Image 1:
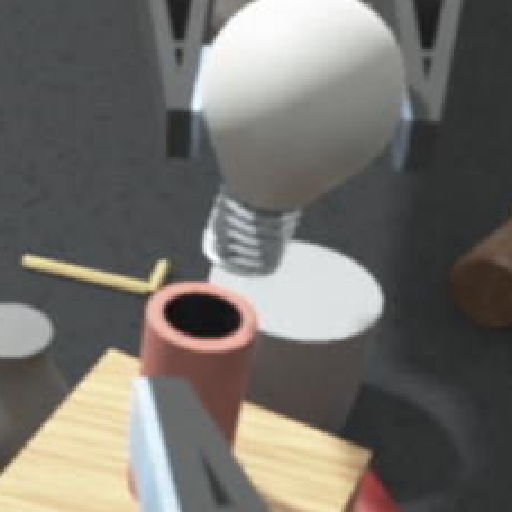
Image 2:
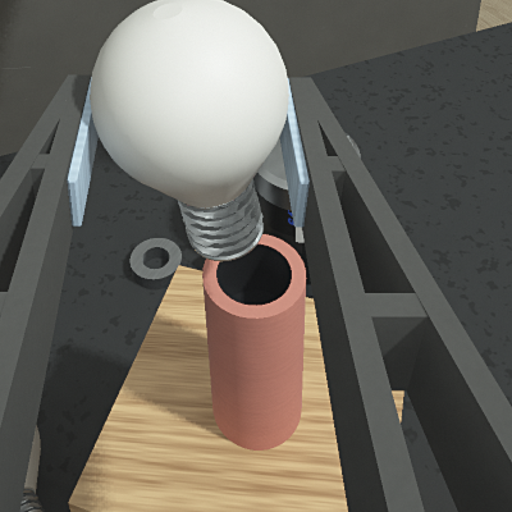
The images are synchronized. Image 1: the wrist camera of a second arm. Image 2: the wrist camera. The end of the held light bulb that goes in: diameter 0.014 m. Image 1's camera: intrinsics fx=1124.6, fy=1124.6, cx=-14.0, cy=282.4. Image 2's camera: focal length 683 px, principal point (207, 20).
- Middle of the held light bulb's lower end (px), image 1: (240, 255)
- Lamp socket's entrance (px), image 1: (202, 315)
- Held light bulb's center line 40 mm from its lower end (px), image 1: (318, 43)
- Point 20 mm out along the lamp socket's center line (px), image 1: (217, 221)
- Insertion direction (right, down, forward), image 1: [-0.01, 0.81, 0.59]
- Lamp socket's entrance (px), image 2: (254, 273)
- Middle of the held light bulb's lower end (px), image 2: (226, 231)
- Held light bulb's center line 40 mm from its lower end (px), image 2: (178, 51)
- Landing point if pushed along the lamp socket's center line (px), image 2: (229, 280)
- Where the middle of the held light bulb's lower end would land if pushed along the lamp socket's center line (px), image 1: (230, 314)
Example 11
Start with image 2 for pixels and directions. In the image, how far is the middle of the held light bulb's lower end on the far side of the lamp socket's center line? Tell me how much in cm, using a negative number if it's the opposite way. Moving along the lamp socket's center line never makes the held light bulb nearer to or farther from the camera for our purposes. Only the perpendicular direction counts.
-0.15
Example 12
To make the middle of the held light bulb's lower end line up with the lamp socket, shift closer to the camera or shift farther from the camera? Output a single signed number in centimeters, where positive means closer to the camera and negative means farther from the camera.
-0.15
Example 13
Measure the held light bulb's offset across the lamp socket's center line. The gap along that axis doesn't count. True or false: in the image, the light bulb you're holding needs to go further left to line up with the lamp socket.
False
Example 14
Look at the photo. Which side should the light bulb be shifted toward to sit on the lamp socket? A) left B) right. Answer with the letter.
B
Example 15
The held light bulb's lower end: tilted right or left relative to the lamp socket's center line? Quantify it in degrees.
Right, 8°
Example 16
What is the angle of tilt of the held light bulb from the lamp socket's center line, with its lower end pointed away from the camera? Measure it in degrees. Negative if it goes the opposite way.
2
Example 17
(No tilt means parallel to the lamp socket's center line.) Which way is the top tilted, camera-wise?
Toward the camera.
